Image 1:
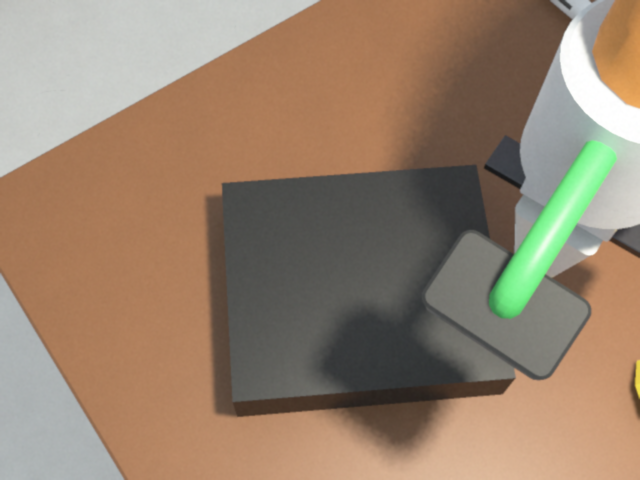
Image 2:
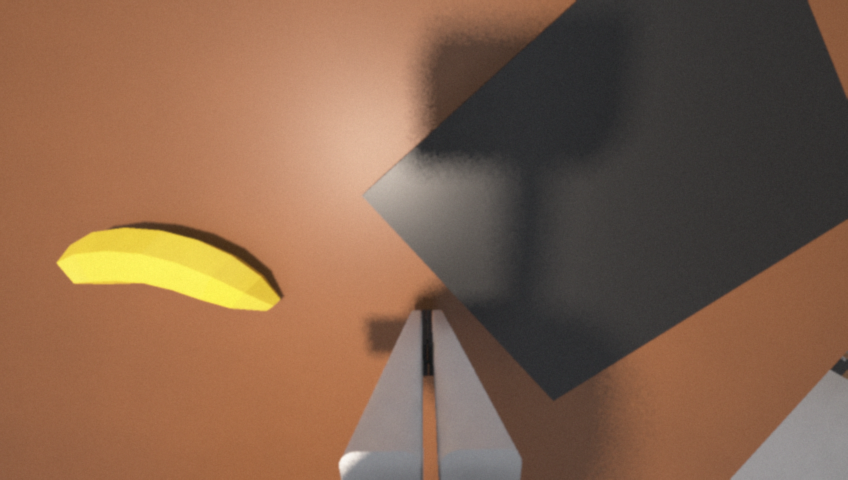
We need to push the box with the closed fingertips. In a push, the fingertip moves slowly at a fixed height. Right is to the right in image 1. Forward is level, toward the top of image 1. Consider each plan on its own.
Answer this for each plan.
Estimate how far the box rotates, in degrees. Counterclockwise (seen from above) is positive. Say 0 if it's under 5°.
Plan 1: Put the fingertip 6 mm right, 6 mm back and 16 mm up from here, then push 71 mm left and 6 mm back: 0
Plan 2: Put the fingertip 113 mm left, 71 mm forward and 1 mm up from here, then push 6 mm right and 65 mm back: 0
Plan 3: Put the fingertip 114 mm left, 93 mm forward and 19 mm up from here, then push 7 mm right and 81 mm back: 0
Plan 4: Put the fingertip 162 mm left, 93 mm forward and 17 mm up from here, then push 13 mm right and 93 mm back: 21
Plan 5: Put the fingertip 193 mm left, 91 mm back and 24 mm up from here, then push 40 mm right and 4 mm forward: 12
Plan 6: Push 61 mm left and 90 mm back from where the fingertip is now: -28
